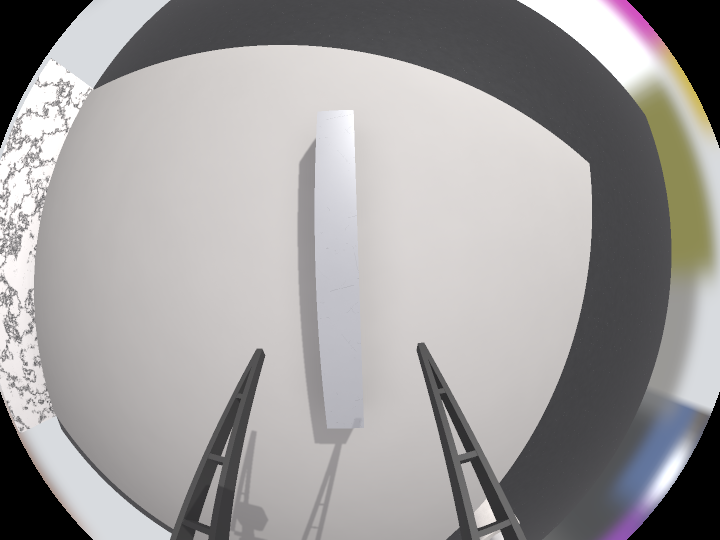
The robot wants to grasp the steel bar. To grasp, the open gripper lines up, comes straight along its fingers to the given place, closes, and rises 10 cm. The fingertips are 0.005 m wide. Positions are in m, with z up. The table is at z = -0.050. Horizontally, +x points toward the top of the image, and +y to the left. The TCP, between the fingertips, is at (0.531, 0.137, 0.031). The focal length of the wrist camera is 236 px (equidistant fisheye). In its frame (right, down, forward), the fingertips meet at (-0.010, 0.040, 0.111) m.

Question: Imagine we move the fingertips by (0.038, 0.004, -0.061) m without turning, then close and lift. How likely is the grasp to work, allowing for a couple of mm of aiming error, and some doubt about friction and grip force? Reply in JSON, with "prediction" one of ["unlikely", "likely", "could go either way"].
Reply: {"prediction": "could go either way"}
